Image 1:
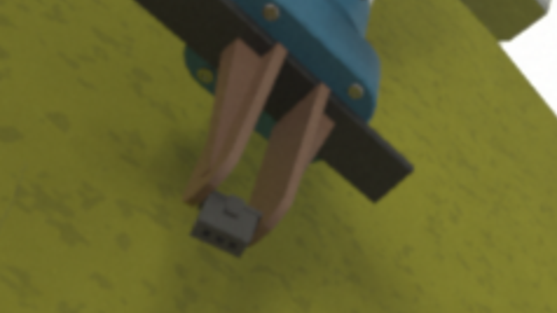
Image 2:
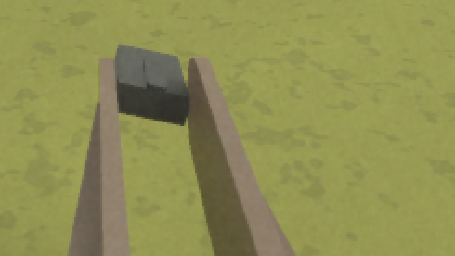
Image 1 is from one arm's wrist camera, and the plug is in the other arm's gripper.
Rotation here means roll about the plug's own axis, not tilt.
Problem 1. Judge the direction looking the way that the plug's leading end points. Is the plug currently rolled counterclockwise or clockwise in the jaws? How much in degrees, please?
clockwise, 13.8°

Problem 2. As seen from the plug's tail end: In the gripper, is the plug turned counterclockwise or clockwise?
clockwise
